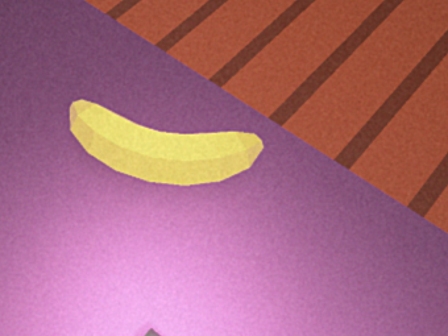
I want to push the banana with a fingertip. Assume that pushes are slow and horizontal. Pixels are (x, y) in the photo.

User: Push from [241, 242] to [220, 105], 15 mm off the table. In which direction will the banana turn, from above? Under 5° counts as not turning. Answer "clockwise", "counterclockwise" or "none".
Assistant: counterclockwise
